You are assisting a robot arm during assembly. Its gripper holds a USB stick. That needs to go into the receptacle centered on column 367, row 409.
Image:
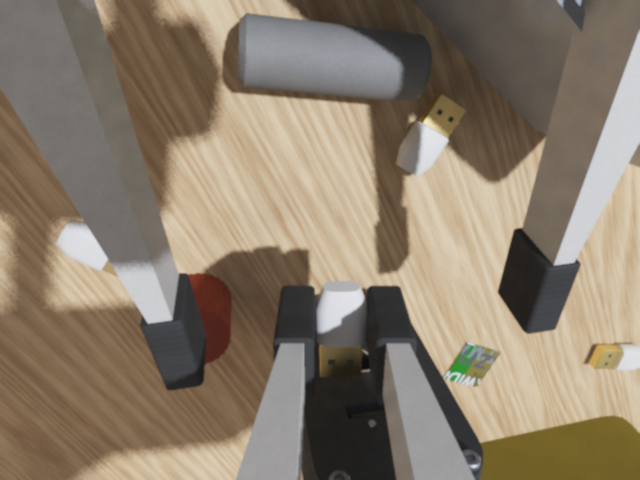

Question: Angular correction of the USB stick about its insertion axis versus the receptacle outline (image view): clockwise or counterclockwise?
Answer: counterclockwise

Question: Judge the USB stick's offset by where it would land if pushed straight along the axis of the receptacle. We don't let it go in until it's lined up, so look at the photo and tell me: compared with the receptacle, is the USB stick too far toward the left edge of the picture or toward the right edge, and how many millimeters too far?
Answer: Toward the left edge, 8 mm

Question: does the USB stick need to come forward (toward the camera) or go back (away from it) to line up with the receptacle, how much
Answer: forward, 6 mm

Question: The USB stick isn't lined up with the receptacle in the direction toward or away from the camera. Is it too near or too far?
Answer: Too far

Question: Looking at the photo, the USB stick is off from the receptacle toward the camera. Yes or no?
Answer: No
